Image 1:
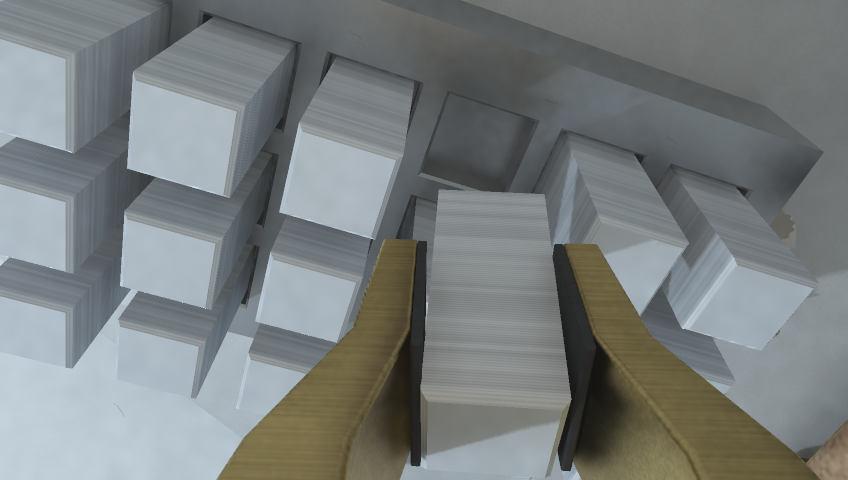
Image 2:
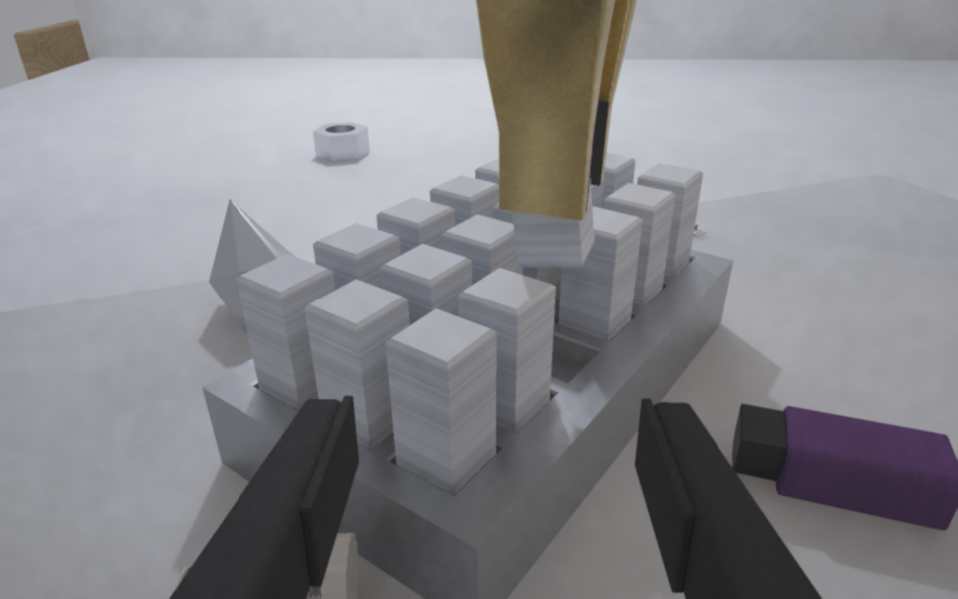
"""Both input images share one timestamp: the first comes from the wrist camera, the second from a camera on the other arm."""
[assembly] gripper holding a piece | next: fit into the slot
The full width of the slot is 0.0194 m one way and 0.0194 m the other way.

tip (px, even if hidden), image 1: (487, 228)
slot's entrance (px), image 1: (476, 149)
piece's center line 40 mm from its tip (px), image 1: (489, 434)
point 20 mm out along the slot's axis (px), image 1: (480, 191)
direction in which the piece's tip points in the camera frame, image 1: [0.08, -0.65, 0.76]
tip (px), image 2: (557, 255)
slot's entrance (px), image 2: (554, 354)
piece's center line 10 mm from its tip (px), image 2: (554, 221)
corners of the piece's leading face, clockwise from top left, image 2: (537, 245), (590, 245), (579, 267), (522, 267)
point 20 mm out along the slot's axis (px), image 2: (557, 295)
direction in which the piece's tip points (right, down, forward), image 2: [0.14, 0.90, 0.42]
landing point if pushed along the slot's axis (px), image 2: (552, 355)
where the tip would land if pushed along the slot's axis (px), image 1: (479, 151)
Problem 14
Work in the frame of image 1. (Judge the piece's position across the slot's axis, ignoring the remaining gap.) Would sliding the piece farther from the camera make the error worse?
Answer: Yes
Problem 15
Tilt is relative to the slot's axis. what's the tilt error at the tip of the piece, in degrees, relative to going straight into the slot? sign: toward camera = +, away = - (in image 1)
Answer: +8.1°
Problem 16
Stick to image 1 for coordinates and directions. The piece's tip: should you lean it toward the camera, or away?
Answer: away
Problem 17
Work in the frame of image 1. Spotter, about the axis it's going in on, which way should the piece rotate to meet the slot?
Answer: Clockwise
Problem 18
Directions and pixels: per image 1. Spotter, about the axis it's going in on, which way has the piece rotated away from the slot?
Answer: Counterclockwise
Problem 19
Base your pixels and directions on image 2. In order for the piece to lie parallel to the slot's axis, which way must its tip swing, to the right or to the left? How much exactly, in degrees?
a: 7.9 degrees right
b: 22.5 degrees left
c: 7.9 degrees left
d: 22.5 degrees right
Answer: c
